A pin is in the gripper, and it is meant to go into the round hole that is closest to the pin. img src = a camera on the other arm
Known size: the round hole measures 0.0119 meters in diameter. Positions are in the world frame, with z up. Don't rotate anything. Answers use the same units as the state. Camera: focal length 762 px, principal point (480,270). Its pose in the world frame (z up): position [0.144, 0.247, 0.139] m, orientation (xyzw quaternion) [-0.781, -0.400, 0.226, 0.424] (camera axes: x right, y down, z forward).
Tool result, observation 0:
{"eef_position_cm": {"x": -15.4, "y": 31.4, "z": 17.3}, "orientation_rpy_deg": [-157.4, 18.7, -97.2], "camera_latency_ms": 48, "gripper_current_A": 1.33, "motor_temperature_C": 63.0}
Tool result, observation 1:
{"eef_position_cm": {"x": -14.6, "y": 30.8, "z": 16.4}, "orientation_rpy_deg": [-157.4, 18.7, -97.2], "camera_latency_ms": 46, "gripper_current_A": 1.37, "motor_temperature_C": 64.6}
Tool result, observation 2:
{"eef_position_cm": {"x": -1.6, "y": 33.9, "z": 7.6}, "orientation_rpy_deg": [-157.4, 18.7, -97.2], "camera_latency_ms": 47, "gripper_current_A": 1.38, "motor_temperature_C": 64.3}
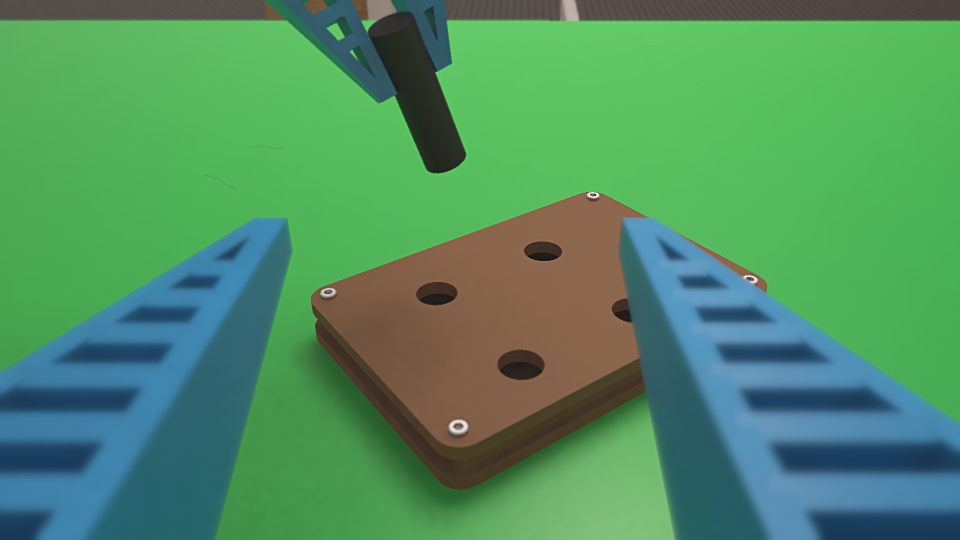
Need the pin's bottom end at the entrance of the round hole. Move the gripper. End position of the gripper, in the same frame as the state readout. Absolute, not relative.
{"x": -1.3, "y": 33.2, "z": 3.8}

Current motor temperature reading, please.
64.3 C
